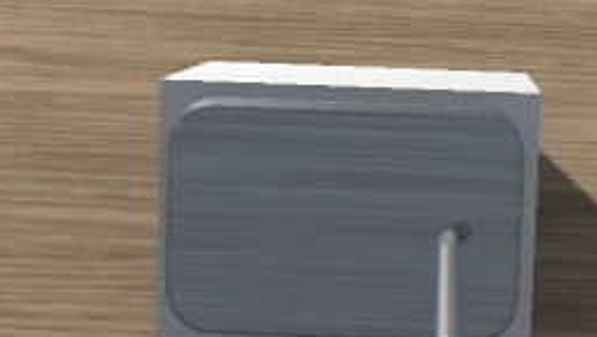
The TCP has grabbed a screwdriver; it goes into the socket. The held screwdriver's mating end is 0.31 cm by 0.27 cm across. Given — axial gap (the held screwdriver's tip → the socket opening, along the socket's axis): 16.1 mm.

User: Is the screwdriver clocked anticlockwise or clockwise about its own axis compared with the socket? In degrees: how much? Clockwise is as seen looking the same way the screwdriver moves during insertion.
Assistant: Unclear from this view: somewhere between 9° clockwise and 22° anticlockwise. I'd look again from closer, or from another side.
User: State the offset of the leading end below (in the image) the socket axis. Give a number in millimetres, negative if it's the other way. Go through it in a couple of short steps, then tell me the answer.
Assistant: Leading end at x=448, y=238, socket at x=461, y=231
Gap along the axis ≈ 16.1 mm
Pushed straight in, it lands at x=449, y=218
Its miss has a component of 13.5 px toward the top of the picture
Scale that way ≈ 5.84 px/mm
Offset = 13.5 / 5.84 = 2.3 mm
Answer: -2.3
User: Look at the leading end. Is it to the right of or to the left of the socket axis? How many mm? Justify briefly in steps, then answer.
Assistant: Leading end at x=448, y=238, socket at x=461, y=231
Gap along the axis ≈ 16.1 mm
Pushed straight in, it lands at x=449, y=218
Its miss has a component of 12.3 px to the left
Scale that way ≈ 5.95 px/mm
Offset = 12.3 / 5.95 = 2.1 mm
Answer: left, 2.1 mm
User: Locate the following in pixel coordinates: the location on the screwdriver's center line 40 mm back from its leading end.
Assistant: x=448, y=308
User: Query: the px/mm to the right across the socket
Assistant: 5.9
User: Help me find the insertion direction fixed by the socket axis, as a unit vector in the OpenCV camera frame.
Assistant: [0.00, -0.11, 0.99]
